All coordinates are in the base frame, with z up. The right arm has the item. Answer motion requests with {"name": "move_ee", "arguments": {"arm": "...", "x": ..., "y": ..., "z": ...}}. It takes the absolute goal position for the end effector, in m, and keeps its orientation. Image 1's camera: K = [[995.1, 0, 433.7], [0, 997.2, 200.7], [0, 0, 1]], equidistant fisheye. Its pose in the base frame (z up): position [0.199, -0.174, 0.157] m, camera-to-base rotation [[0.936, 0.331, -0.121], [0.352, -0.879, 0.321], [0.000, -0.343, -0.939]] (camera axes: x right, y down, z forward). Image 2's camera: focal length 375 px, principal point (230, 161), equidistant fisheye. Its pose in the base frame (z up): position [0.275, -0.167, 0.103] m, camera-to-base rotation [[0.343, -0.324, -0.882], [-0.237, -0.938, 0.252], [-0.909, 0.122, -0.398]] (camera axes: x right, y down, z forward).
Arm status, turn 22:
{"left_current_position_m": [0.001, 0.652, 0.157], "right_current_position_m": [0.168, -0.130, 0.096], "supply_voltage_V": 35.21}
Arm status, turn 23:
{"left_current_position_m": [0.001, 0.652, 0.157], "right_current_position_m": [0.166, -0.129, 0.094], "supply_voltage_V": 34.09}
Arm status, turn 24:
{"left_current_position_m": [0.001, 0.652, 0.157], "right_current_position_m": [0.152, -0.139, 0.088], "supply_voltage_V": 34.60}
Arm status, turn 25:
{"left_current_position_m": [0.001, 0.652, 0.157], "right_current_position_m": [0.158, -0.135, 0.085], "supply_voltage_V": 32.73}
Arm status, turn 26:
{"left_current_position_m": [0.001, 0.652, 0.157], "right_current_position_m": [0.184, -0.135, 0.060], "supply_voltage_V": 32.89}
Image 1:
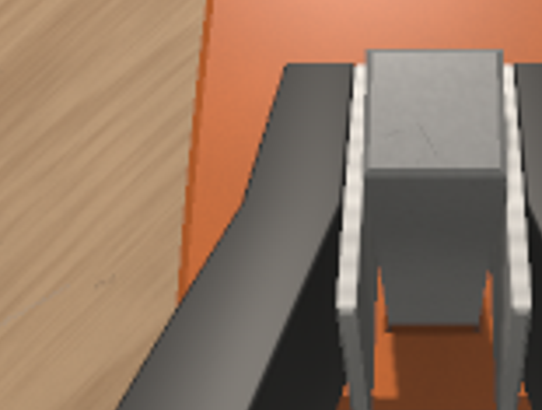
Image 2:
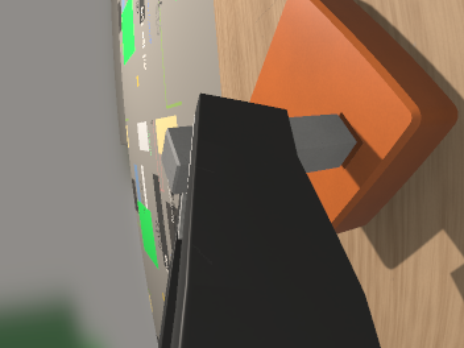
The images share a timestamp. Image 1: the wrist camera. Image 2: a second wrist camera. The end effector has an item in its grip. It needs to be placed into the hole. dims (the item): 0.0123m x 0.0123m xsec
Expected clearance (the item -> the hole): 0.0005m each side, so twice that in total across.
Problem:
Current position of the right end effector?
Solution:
[0.184, -0.135, 0.060]
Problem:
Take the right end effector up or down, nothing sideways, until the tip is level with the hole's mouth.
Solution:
{"name": "move_ee", "arguments": {"arm": "right", "x": 0.184, "y": -0.135, "z": 0.059}}
